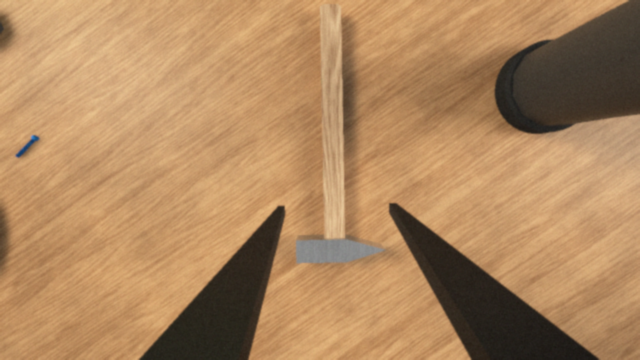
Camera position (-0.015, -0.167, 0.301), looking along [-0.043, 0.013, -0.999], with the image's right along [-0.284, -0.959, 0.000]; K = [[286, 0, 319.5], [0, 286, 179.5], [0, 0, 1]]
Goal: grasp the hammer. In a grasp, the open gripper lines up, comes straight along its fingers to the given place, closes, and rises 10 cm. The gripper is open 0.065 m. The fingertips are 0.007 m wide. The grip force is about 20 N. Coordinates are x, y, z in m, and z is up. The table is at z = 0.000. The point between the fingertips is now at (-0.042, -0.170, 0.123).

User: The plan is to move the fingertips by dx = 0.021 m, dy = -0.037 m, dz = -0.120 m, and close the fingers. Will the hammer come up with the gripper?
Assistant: No.

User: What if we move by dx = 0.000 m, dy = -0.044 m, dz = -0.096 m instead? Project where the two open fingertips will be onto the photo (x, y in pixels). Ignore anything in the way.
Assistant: (341, 181) and (409, 180)

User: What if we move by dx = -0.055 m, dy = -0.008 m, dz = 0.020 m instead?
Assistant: (323, 304) and (438, 301)

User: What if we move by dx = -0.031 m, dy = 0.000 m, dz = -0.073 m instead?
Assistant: (305, 230) and (378, 228)

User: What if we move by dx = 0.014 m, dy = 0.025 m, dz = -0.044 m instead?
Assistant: (256, 193) and (339, 191)

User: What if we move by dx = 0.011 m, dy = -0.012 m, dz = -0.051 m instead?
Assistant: (303, 183) and (383, 181)

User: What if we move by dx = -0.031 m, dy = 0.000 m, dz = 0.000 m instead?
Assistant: (299, 255) and (402, 253)

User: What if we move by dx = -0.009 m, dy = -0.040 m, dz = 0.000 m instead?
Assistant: (350, 204) and (454, 202)

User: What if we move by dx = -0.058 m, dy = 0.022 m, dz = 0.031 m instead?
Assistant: (269, 334) and (392, 332)
